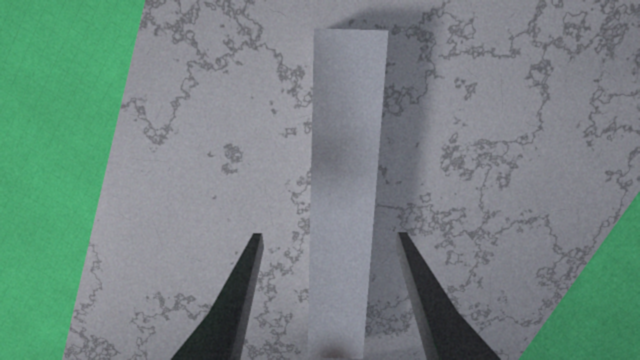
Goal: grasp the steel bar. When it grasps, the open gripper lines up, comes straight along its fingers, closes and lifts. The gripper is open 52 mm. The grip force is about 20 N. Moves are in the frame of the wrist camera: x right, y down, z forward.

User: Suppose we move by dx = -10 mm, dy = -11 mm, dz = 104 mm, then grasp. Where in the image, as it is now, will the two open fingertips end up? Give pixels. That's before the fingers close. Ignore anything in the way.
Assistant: (275, 197) and (347, 196)

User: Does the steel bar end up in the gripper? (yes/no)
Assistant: no
